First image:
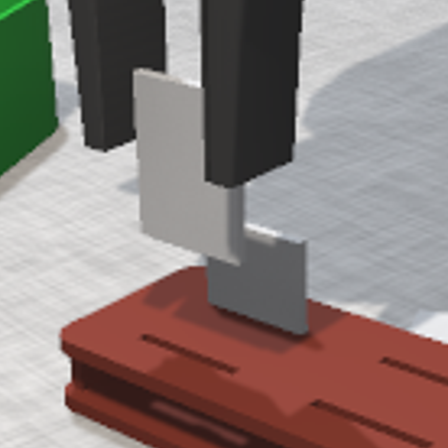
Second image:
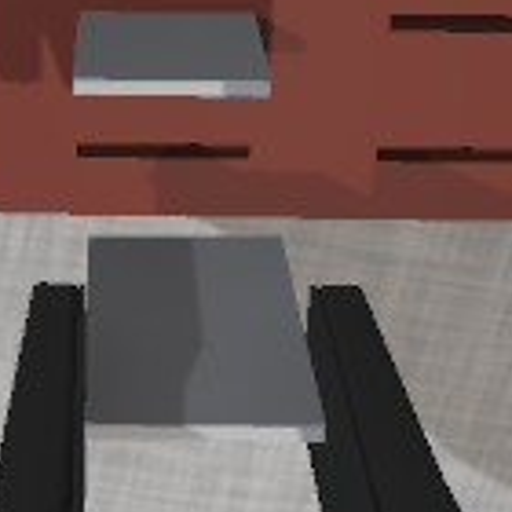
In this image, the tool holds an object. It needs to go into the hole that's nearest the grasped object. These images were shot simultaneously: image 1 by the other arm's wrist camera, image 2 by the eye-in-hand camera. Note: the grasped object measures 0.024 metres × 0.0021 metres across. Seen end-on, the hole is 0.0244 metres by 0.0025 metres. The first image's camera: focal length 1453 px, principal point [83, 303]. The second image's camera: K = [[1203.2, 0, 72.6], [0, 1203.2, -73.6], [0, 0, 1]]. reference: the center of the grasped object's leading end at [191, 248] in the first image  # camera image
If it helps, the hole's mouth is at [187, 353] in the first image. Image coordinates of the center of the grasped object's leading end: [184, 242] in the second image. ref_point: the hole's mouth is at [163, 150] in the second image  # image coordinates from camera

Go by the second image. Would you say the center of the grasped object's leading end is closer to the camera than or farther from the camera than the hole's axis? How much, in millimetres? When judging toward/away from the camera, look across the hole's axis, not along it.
closer, 0.3 mm

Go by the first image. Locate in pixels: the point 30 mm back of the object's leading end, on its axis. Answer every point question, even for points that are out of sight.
[186, 91]

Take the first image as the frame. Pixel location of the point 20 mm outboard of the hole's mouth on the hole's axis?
[183, 258]

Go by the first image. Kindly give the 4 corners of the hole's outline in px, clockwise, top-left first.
[137, 338], [146, 333], [241, 369], [232, 374]

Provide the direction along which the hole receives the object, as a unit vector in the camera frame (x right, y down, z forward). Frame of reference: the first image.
[0.08, 0.90, 0.43]

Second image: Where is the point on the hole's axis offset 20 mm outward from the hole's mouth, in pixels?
[168, 234]

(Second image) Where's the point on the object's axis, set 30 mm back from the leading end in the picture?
[203, 419]

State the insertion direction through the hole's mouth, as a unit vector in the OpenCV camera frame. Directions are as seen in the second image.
[0.04, -0.36, 0.93]

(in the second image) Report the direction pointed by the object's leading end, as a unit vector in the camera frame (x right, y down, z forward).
[0.02, -0.35, 0.93]

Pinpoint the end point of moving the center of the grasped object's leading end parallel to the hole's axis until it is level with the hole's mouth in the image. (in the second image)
[176, 147]

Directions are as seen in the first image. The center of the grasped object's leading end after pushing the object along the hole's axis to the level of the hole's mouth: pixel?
[197, 355]
